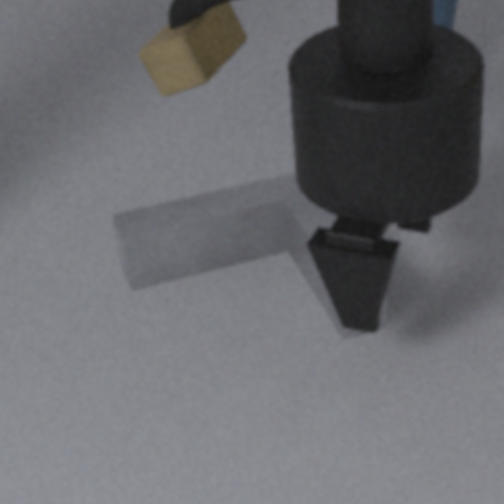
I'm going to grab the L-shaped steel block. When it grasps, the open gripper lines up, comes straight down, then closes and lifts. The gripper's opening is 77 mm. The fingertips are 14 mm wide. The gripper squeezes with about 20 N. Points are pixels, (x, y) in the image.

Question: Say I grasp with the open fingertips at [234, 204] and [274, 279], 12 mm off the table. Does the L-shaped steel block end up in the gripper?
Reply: Yes
